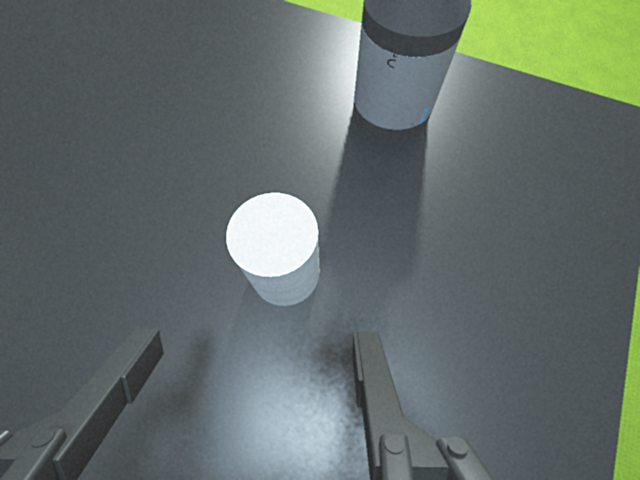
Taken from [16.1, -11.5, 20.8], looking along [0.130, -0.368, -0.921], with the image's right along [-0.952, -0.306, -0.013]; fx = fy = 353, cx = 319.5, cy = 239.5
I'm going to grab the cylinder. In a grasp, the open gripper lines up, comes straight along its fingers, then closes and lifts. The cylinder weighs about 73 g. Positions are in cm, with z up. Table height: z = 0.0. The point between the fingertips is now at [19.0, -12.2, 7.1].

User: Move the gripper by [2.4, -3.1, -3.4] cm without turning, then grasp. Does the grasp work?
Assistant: No.
